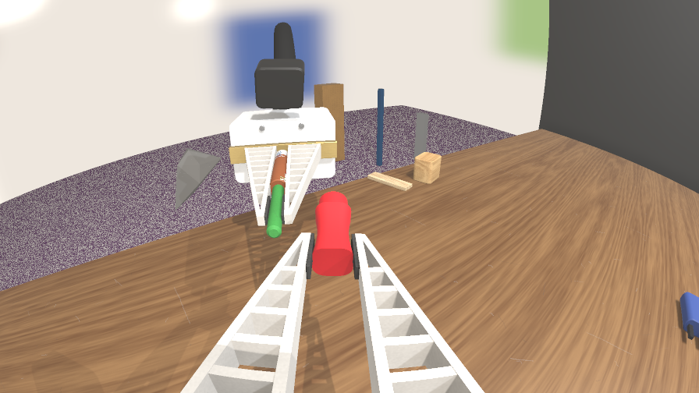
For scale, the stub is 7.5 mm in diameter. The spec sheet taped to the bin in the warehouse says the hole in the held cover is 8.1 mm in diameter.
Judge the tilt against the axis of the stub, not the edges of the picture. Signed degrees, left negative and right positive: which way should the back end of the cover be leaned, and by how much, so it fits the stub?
+7.4°

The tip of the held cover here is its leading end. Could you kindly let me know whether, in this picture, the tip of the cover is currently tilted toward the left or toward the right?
The tip is tilted toward the right.

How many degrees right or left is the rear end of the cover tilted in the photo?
7.4° left.

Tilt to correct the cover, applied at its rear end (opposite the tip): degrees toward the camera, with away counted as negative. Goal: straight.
11.2°

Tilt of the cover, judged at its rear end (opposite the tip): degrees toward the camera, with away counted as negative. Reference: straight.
-11.2°

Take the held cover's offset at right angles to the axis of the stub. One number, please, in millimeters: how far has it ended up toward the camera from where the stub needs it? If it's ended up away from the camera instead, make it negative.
+16 mm

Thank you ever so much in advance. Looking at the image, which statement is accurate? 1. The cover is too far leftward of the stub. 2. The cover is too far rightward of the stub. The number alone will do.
2
